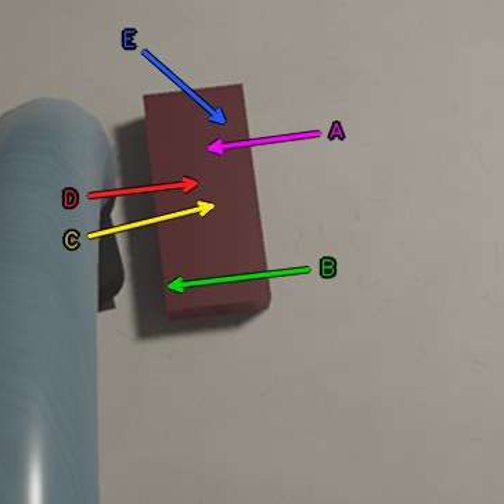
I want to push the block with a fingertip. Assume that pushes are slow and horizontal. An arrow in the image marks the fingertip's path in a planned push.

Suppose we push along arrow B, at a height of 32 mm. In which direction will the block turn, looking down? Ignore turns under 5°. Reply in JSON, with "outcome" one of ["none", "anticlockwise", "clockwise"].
{"outcome": "clockwise"}
